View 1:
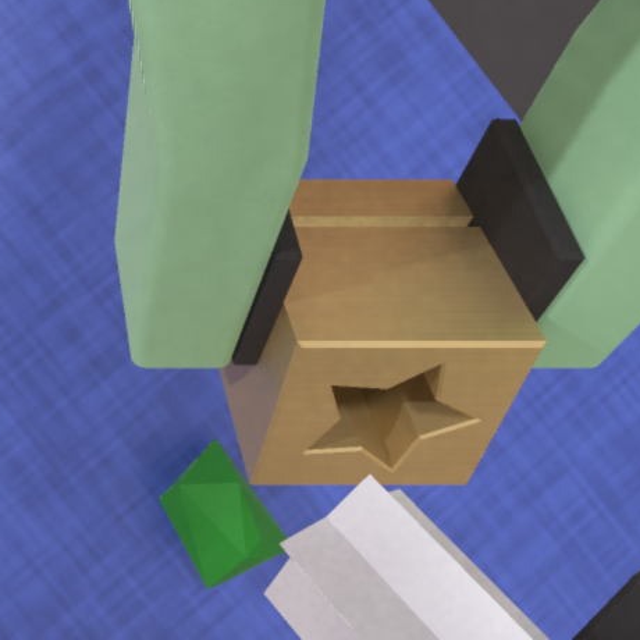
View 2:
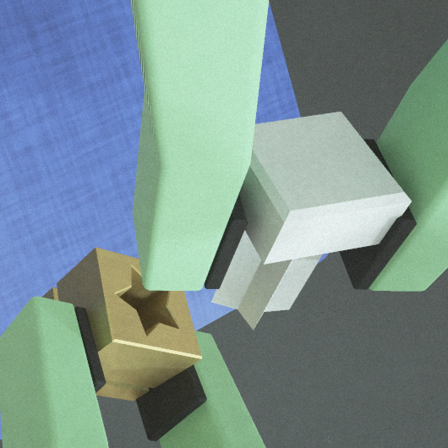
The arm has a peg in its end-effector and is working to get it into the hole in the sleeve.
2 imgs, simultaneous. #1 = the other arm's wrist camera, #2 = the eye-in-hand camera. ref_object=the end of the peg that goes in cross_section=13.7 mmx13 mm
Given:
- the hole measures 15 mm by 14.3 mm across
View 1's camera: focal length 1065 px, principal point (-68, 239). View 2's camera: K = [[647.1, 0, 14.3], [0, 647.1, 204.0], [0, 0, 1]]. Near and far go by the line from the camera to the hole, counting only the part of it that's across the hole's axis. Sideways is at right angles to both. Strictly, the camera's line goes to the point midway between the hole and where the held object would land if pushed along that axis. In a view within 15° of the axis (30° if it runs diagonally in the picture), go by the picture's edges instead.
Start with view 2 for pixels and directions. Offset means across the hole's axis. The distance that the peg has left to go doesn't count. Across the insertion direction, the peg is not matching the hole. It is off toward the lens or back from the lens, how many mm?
Back from the lens, 6.2 mm.
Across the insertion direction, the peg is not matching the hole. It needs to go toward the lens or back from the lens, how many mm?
Toward the lens, 6.2 mm.
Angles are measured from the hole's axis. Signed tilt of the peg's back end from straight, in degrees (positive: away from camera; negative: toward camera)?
-23°
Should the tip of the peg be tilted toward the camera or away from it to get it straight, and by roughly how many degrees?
Toward the camera, 23°
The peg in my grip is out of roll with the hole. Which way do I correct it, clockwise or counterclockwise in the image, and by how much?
Clockwise, by 7°.
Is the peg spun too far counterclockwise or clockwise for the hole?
Counterclockwise
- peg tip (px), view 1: (329, 532)
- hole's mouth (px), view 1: (389, 420)
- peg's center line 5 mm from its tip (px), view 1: (377, 585)
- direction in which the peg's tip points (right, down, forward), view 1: [-0.48, -0.61, 0.63]
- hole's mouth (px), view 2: (149, 301)
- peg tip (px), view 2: (248, 295)
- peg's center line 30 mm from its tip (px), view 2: (303, 184)
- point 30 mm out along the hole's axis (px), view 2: (263, 215)
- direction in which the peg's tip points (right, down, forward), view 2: [0.01, 0.65, 0.76]
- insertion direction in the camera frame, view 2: [-0.48, 0.57, 0.67]
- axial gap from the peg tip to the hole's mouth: 14.4 mm
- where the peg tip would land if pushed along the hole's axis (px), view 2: (195, 330)
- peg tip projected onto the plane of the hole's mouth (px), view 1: (284, 390)
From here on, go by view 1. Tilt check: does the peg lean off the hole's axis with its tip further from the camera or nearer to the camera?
nearer
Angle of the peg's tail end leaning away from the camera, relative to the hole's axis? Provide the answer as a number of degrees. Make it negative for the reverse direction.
+16
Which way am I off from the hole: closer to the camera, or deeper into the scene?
Closer to the camera.
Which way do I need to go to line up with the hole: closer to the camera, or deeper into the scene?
Deeper into the scene.
